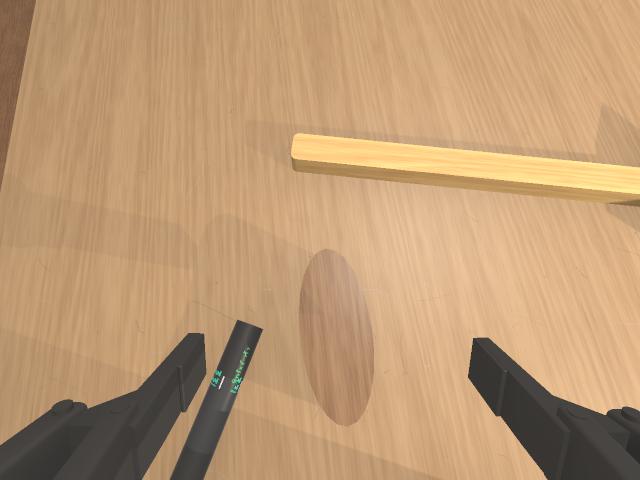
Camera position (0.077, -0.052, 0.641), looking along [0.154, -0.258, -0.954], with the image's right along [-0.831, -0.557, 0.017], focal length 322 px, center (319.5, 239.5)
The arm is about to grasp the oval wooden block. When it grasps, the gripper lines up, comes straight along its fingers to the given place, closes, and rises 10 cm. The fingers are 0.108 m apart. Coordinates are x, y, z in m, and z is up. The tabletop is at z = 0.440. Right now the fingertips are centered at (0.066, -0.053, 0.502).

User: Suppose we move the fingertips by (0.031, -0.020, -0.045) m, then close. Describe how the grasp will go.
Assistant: It's held firmly, and lifts cleanly.

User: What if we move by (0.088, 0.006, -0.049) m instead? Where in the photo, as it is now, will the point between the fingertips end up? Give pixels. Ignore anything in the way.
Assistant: (201, 272)

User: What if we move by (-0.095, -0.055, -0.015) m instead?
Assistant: (579, 371)

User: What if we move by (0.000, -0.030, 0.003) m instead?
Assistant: (377, 292)
